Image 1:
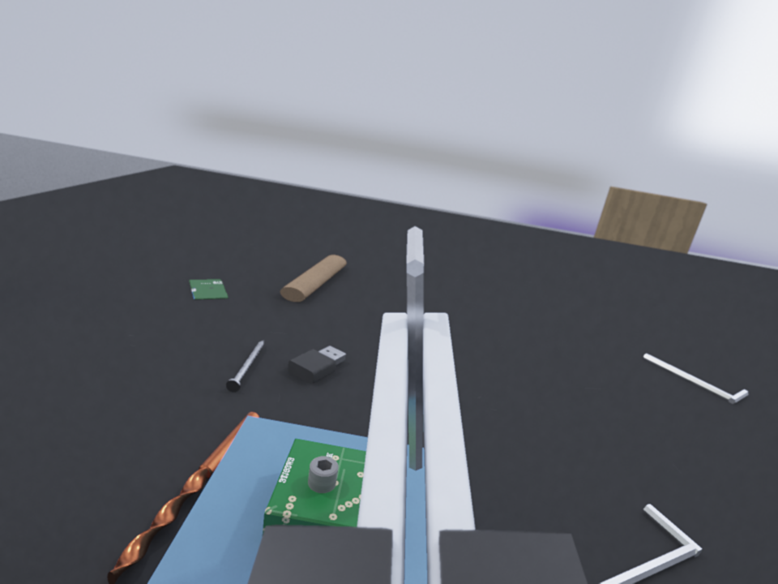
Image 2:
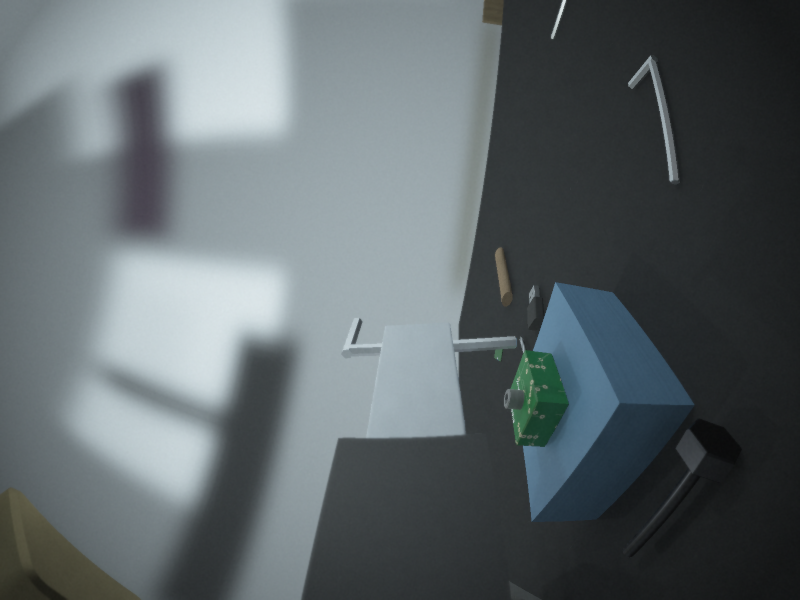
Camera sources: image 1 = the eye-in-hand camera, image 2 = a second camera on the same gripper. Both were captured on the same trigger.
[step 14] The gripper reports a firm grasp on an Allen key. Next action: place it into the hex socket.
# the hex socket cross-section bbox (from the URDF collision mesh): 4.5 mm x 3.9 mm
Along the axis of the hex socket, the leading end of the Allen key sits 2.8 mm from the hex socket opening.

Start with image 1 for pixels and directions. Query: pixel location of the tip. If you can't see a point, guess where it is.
(415, 465)
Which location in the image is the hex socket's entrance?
(324, 465)
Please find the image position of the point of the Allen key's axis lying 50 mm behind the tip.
(415, 298)
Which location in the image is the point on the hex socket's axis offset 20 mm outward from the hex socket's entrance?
(333, 402)
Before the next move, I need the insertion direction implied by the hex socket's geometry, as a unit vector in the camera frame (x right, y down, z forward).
[-0.16, 0.92, 0.36]
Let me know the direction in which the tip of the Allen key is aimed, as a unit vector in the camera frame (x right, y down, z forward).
[0.03, 0.90, 0.43]
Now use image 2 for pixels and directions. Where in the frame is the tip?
(515, 342)
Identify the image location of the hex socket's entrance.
(506, 398)
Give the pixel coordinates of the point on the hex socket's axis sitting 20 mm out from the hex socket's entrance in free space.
(454, 392)
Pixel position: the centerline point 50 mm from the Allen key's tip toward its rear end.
(371, 349)
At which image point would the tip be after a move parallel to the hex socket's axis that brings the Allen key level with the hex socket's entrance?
(523, 343)
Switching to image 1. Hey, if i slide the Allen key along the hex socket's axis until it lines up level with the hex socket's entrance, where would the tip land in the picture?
(413, 473)
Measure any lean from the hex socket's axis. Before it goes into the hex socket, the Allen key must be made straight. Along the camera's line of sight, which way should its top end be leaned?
Away from the camera
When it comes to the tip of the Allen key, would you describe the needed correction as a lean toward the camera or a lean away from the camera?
Toward
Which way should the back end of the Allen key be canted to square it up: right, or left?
It should be canted right.
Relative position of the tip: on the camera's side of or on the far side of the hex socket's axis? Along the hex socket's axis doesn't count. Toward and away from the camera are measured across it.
far side
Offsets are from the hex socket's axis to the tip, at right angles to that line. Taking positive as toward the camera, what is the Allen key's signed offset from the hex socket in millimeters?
-3.0 mm
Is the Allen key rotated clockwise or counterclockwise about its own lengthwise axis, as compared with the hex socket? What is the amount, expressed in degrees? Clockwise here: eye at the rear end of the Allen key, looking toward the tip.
counterclockwise, 2°
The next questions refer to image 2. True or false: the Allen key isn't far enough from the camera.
True
